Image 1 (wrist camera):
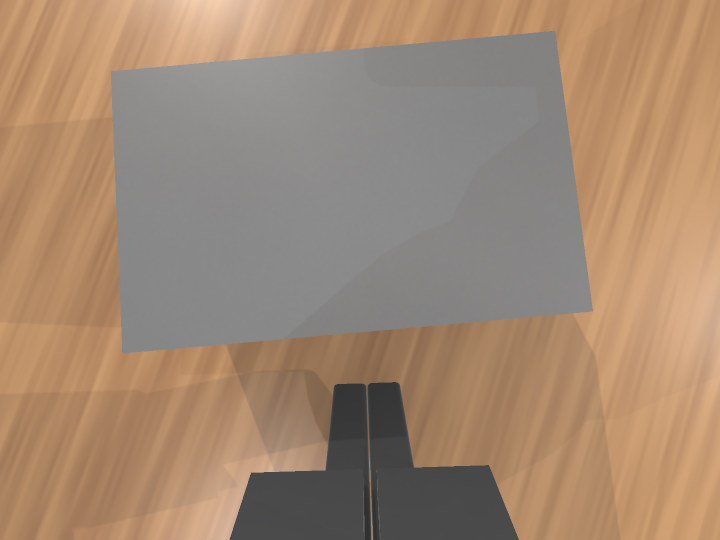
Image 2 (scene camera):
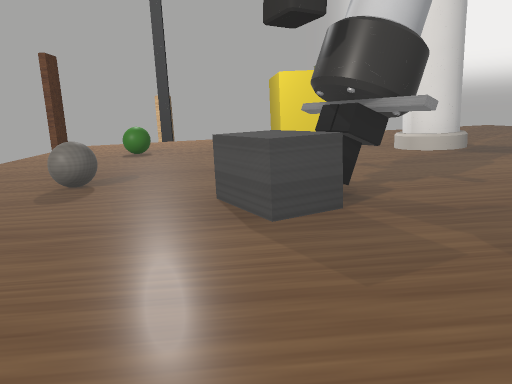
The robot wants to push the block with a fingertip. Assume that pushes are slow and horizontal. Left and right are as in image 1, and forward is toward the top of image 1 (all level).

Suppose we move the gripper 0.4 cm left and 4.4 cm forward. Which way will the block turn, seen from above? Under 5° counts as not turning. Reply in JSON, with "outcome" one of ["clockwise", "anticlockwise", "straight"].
{"outcome": "straight"}

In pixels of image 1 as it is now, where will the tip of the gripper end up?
(350, 237)

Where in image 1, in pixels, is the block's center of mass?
(349, 216)
